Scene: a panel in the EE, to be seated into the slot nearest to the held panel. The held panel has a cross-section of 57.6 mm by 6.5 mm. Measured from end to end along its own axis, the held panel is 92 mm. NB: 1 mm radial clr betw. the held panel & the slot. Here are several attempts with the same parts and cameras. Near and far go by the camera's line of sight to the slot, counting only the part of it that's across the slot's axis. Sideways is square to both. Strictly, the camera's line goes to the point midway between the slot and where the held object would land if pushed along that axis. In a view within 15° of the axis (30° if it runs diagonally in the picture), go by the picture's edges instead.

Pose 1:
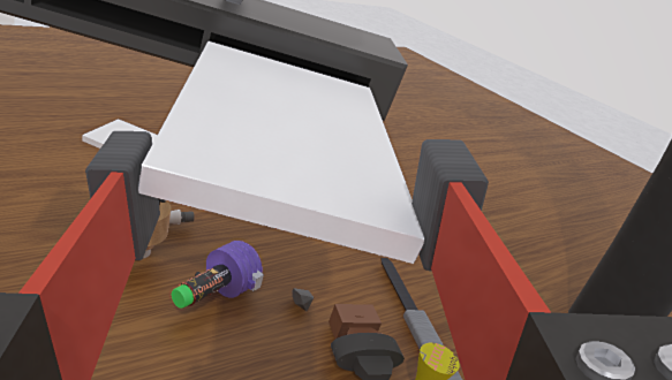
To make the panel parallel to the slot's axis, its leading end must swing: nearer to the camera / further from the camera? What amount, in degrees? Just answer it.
0°

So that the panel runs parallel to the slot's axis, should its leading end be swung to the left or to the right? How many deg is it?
0°

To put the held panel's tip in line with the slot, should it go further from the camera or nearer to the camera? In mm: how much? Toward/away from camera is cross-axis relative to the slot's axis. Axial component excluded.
0 mm
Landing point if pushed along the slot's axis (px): (287, 66)

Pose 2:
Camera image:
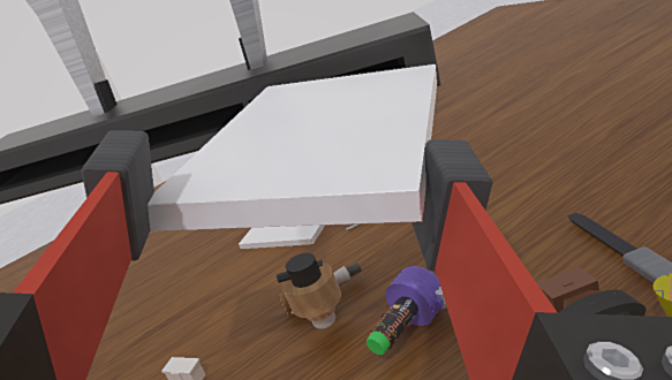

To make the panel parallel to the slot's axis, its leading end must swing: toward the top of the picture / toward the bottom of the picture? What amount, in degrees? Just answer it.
2° down

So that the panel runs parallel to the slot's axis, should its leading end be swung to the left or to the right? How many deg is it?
12° left

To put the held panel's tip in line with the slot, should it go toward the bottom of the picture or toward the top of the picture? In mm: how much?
6 mm down
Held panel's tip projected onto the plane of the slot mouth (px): (346, 74)

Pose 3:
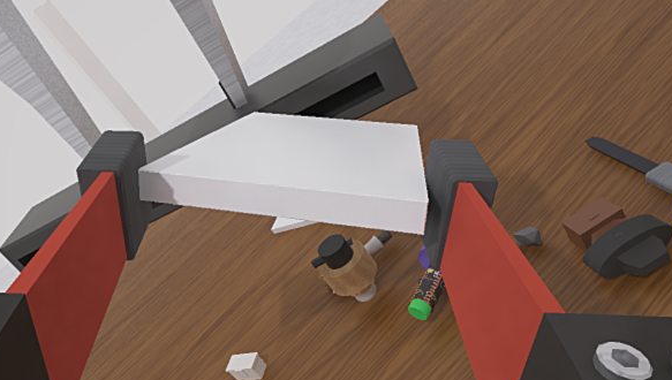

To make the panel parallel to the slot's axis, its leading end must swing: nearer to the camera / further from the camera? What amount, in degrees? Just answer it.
16° nearer

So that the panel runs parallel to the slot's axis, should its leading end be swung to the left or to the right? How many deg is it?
9° left

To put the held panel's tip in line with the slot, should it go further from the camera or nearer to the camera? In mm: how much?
3 mm further
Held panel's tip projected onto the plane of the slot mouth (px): (329, 107)

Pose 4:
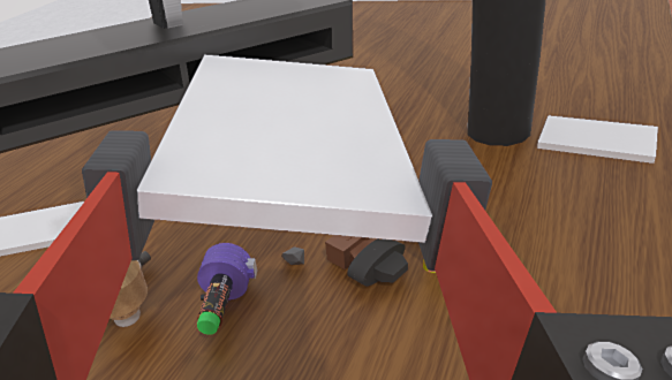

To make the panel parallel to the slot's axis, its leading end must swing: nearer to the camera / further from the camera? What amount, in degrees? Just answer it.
27° nearer

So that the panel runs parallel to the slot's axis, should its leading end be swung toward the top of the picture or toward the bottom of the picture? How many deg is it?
16° down

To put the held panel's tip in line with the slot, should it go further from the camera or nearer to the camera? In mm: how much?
2 mm nearer
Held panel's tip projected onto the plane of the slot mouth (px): (266, 61)

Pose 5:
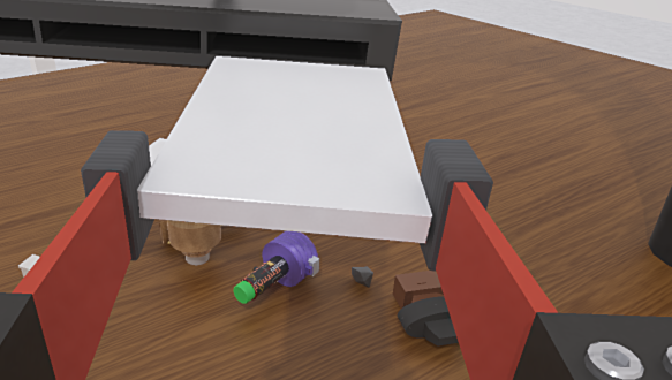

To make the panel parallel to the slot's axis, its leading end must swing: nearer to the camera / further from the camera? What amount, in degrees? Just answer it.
0°

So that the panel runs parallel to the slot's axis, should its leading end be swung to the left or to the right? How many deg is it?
3° left

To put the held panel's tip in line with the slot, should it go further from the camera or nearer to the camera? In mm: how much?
3 mm nearer
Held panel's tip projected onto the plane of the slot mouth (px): (298, 56)

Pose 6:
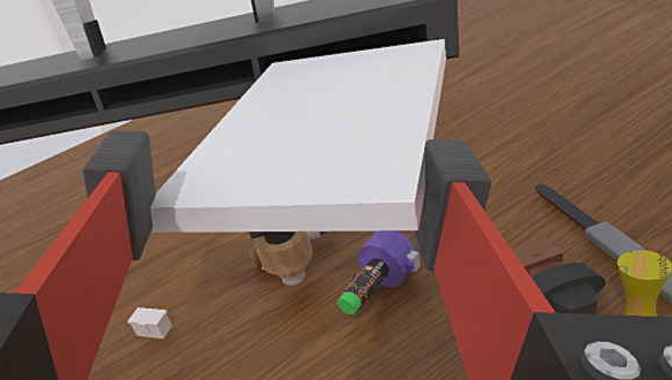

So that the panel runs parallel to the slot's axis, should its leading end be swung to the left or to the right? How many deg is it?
16° left
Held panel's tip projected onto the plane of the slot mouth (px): (351, 50)

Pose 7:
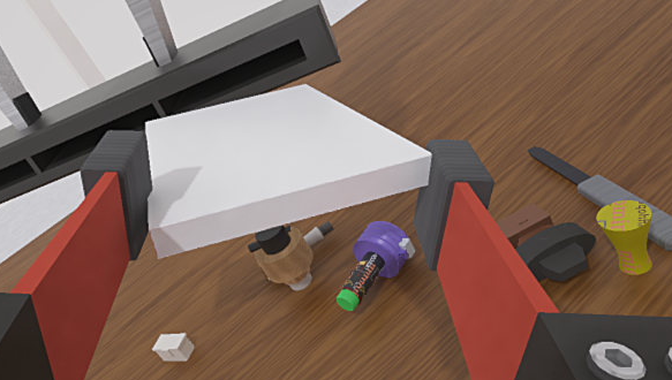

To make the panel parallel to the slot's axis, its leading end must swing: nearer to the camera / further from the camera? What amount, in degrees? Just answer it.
14° nearer

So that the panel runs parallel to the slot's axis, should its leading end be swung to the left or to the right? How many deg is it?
11° right

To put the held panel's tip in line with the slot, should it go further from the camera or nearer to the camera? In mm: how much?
4 mm nearer
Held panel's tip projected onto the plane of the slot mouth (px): (234, 92)

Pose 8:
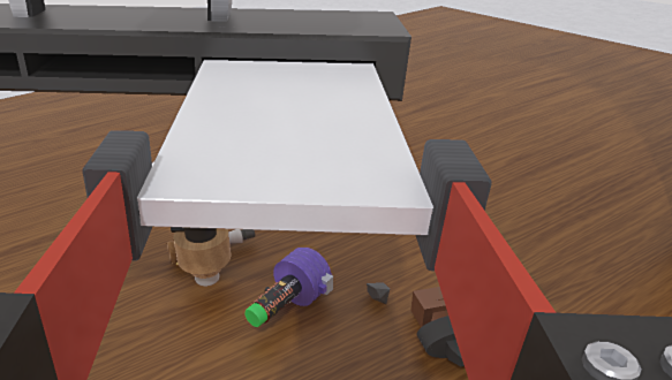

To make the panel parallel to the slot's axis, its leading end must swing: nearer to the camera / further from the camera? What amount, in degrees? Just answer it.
0°

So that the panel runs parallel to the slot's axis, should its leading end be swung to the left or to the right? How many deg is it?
0°

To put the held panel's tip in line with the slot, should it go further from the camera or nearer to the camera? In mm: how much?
0 mm
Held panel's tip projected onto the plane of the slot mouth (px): (288, 71)
